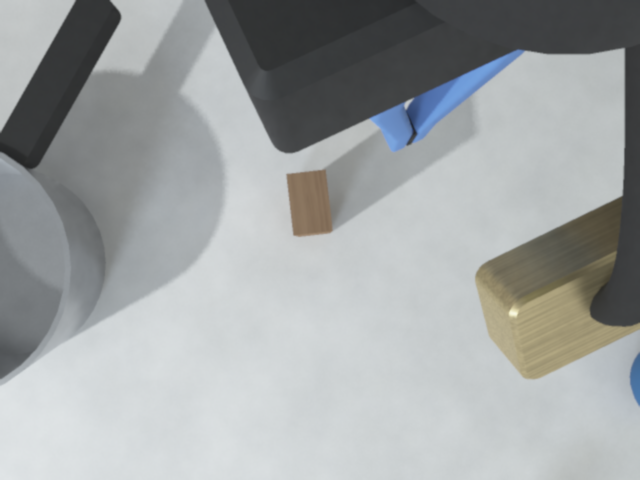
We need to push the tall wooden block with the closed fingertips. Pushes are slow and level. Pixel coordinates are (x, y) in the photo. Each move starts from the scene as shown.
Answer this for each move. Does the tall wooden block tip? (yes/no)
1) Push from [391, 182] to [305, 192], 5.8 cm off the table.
yes
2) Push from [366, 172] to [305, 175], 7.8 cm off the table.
yes
